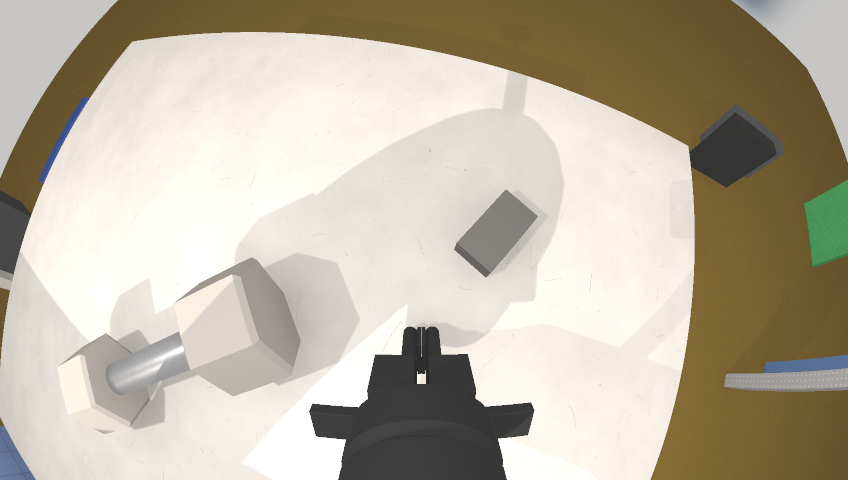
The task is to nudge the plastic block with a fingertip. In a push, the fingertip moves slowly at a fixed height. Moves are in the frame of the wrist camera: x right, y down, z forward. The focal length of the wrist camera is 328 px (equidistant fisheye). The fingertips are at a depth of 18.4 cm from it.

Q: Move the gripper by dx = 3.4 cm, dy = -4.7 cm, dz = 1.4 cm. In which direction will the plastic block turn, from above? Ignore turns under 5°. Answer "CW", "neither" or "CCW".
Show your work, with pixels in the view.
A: The push goes from (421, 340) to (476, 259).
In the view, it goes mostly up.
The center of mass is at (496, 233).
The push's line passes through the center of mass.
Pushing up, through the center of mass, slides it with almost no turn.
Answer: neither

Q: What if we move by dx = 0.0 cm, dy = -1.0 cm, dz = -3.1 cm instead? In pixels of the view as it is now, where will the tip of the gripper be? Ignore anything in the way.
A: (420, 341)

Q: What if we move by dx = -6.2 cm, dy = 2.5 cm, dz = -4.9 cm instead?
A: (291, 412)

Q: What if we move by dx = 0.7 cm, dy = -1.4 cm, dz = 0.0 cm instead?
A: (434, 316)
